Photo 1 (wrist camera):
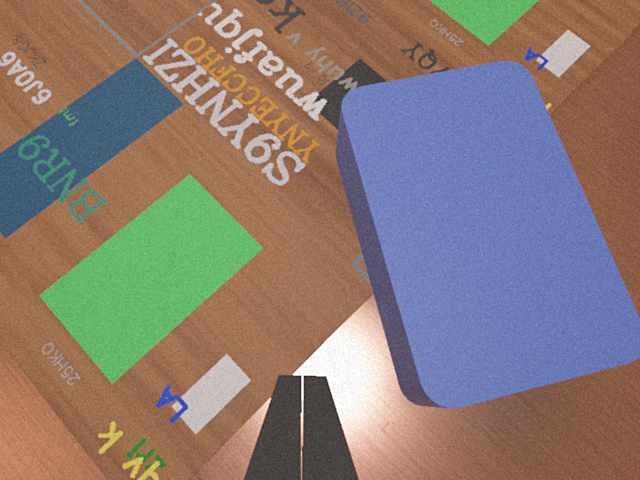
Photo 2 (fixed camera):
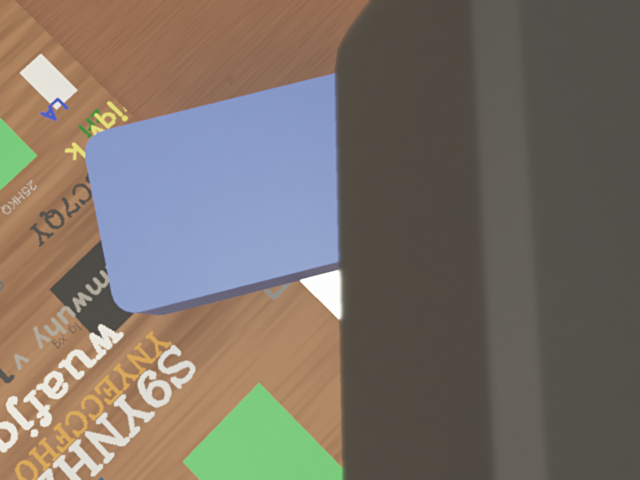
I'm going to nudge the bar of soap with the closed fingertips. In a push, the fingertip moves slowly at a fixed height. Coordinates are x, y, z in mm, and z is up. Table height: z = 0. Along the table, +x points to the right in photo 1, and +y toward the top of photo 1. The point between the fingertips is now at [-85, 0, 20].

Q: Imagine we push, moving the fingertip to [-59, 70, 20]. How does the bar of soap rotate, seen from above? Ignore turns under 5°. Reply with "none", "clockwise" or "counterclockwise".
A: clockwise

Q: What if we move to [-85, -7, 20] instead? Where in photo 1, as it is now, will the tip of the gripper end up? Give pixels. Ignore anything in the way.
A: [302, 427]
